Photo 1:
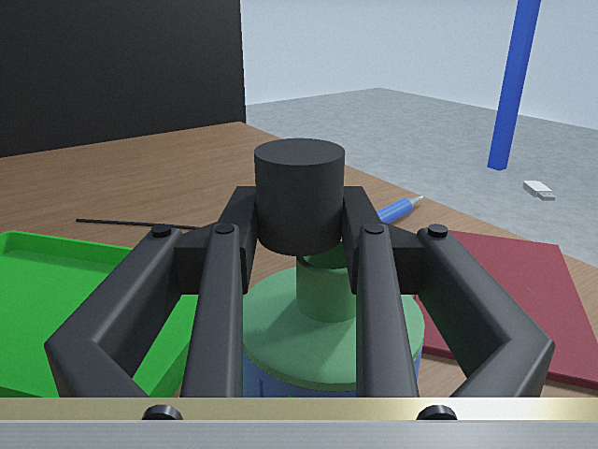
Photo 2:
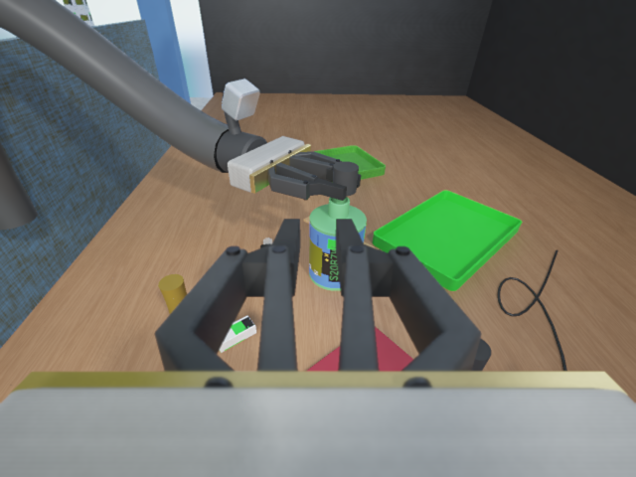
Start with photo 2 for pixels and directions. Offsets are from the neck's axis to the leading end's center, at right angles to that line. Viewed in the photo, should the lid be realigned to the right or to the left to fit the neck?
Left
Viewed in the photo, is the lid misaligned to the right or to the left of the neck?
Right
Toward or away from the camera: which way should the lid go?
Toward the camera
